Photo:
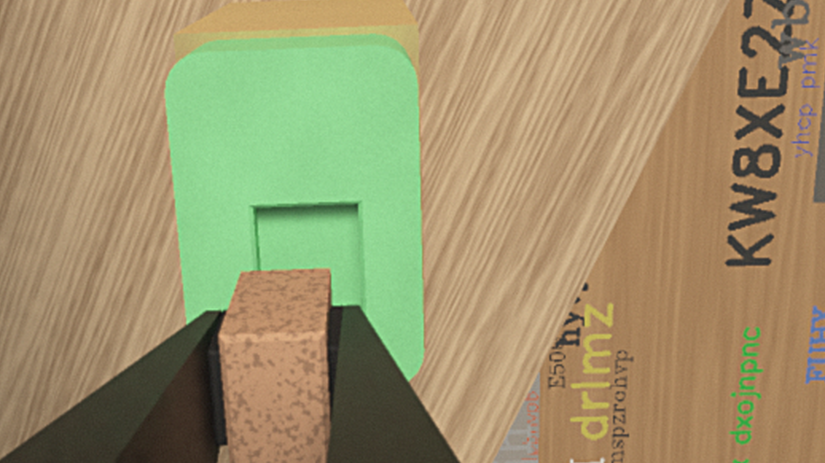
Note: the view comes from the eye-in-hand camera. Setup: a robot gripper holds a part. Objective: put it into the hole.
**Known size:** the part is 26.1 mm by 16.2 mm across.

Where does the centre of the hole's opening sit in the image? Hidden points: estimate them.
(309, 278)
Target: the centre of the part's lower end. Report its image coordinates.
(290, 334)
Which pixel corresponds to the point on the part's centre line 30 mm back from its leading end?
(278, 406)
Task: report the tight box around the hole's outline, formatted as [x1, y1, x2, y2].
[252, 204, 363, 348]
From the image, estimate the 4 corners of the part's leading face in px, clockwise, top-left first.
(246, 274), (325, 271), (332, 393), (256, 396)
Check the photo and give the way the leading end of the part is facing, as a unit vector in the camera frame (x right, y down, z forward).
[0.00, -0.29, 0.96]
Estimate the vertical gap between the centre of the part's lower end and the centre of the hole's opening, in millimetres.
40.8 mm
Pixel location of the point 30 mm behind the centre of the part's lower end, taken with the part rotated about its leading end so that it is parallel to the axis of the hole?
(278, 406)
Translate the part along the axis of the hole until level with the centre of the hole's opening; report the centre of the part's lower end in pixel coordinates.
(301, 266)
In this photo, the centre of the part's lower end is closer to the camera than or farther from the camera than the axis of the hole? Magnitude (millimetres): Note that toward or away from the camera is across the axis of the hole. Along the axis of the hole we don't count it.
closer, 2.5 mm
